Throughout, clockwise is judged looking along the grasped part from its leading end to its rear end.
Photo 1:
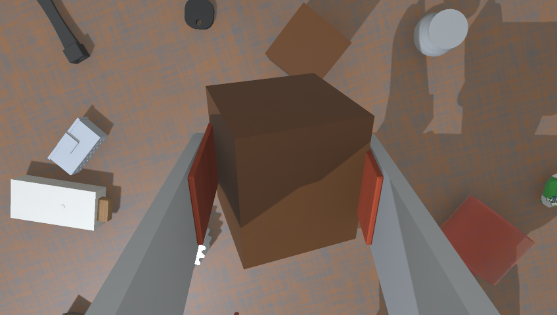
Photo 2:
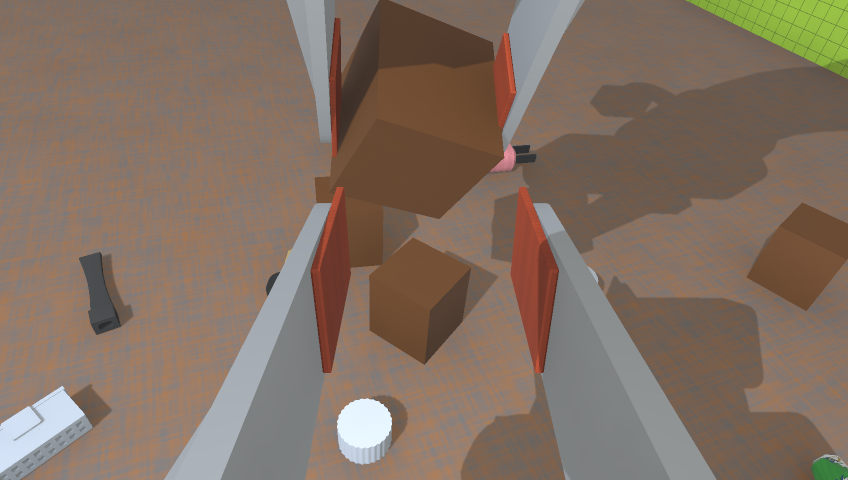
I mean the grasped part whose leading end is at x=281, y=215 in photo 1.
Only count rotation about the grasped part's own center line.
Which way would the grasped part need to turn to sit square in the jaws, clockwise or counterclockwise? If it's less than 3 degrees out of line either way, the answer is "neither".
counterclockwise
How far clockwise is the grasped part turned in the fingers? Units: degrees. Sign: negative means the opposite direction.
20
